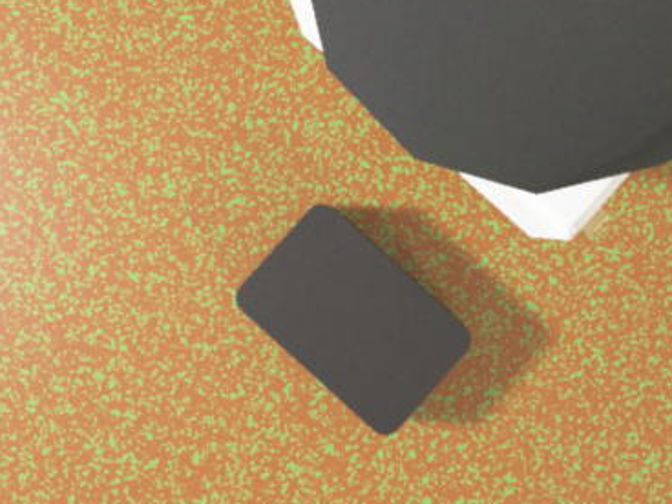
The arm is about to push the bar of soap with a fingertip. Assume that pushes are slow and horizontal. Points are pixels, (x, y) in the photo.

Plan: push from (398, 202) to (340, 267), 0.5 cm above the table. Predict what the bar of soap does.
It slides, and turns counterclockwise by about 15° (seen from above).
